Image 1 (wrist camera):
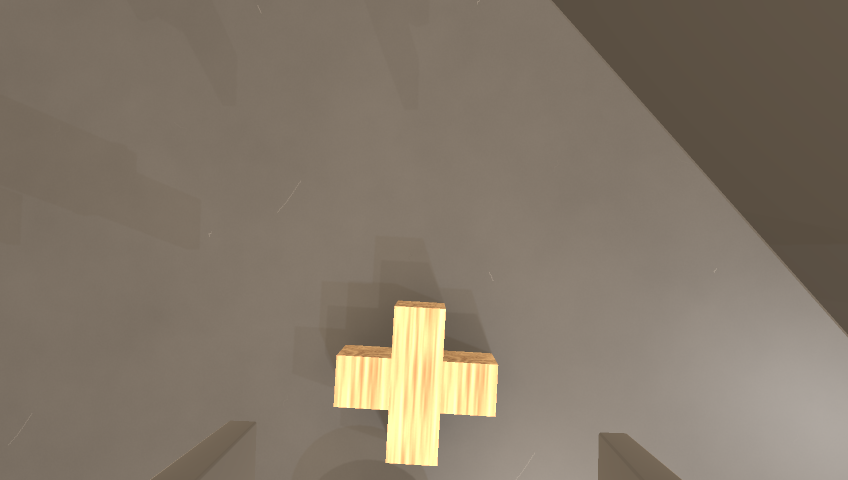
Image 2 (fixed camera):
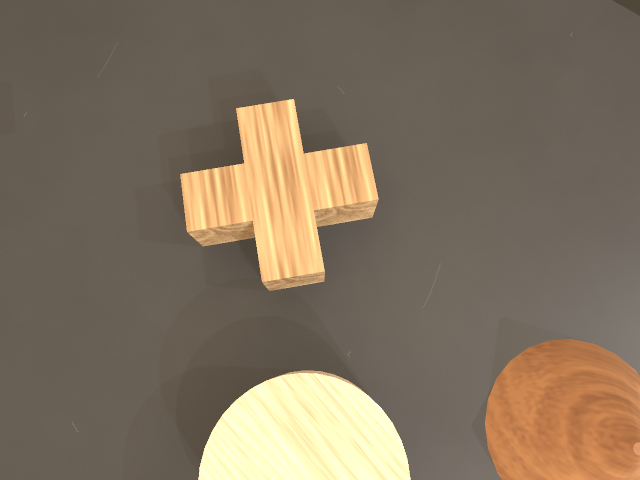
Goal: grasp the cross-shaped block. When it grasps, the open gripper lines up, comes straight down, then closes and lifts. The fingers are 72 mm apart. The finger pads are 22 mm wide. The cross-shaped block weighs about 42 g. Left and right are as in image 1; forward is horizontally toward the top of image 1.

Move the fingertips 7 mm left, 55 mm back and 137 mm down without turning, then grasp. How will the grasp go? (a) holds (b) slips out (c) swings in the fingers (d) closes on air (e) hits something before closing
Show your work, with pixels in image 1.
Open fingertips: [338, 465] and [490, 470]
Their height above the table: 12 mm
Way in: clear.
The fingers overlap it by 13 mm from their tips.
Width at the pads: 22 mm
Once gripped, the pads press on it head-on.
Weight: about 42 g
Center of mass: [416, 378], 34 mm horizontally from the middle of where it's gripped
The pads can hold that.
Answer: a

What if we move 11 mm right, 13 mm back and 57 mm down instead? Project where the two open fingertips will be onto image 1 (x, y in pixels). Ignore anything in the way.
[349, 438] and [574, 445]

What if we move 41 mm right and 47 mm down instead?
[443, 406] and [684, 414]

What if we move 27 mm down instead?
[289, 428] and [564, 437]

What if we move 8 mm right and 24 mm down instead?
[316, 433] and [598, 442]
